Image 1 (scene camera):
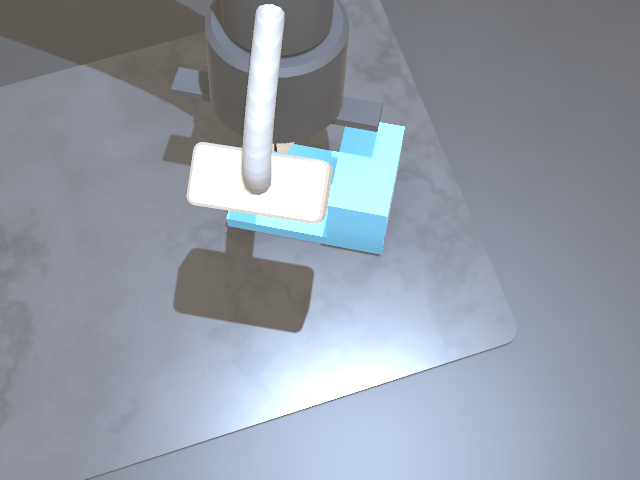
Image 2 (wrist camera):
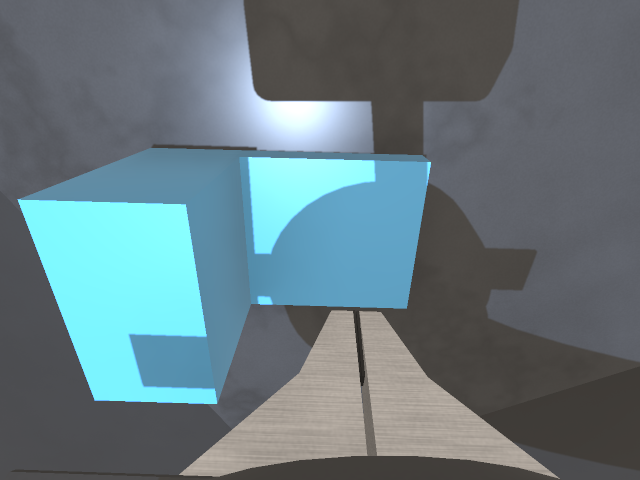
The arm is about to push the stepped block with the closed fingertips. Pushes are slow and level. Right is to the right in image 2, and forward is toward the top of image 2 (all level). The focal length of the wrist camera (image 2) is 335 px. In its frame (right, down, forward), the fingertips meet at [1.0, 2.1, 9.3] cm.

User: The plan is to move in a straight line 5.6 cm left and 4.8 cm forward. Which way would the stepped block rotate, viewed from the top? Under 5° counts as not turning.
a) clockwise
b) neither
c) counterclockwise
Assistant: c

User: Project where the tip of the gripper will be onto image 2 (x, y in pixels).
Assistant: [108, 134]

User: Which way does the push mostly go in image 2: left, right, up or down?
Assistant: left

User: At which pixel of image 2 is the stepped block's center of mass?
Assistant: [225, 252]
